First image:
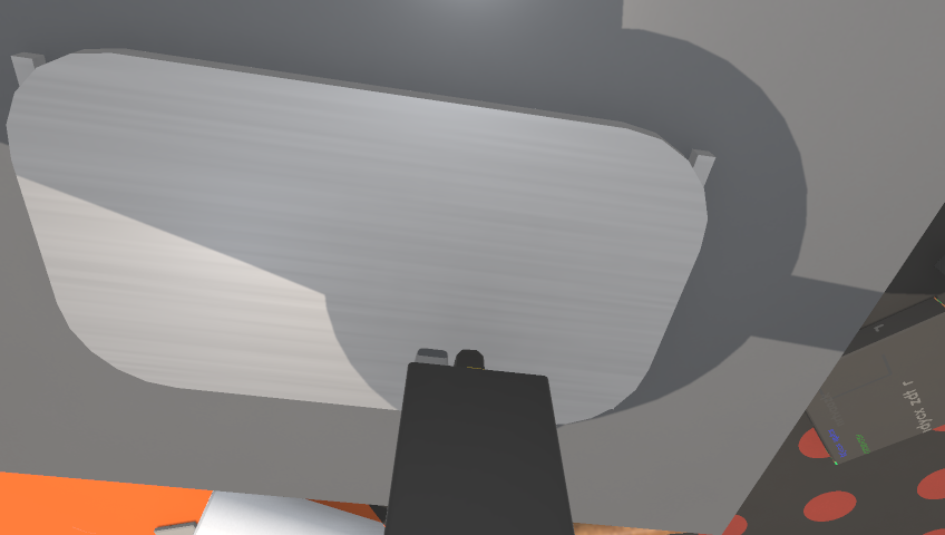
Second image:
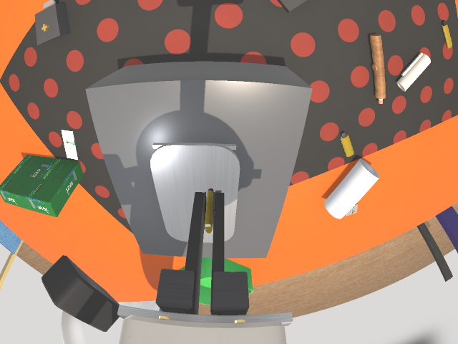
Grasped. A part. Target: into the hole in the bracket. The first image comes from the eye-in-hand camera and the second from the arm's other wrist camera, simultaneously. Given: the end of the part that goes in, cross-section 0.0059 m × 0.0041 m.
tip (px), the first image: [469, 354]
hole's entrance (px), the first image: [432, 359]
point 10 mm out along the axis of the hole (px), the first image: [428, 396]
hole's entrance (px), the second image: [218, 193]
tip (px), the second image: [211, 190]
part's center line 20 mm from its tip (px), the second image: [209, 209]
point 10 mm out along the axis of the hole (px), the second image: [217, 202]
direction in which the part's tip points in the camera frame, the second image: [-0.01, -0.63, 0.78]
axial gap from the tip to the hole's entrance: 3.7 mm
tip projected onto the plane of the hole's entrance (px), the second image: [211, 186]
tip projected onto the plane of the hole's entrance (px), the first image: [469, 341]
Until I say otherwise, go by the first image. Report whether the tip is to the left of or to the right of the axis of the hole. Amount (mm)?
right, 7.2 mm
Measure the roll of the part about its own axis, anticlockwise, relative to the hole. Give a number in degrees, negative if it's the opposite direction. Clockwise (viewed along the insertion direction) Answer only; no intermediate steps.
+4.1
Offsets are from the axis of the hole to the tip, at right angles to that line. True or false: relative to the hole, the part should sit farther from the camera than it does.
True
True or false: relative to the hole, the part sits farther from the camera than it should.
False
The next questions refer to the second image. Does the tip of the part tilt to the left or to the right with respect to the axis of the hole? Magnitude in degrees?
0.0°
